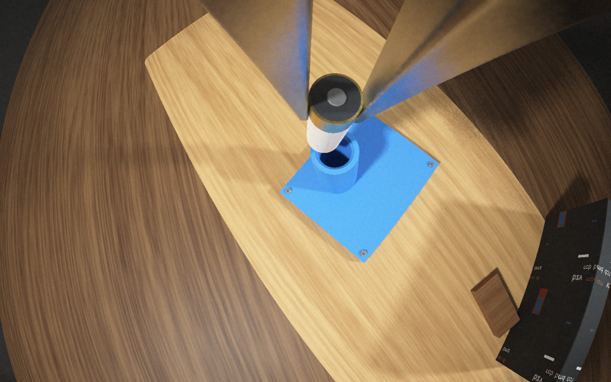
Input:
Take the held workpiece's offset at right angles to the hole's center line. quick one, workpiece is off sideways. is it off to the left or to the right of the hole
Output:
to the left
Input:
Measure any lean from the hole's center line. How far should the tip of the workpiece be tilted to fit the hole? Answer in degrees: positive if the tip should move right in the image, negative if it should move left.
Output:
+7°
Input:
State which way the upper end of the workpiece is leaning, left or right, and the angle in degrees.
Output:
Right, 7 degrees
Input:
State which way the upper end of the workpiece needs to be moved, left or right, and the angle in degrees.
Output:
Left, 7 degrees
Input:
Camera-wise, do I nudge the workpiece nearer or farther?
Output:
nearer
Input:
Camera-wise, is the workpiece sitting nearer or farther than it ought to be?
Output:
farther
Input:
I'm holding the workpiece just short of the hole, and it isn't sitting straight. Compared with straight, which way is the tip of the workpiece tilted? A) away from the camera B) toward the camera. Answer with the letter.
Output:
A
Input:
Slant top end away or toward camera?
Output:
away
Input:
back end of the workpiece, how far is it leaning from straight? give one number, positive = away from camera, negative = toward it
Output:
-14°
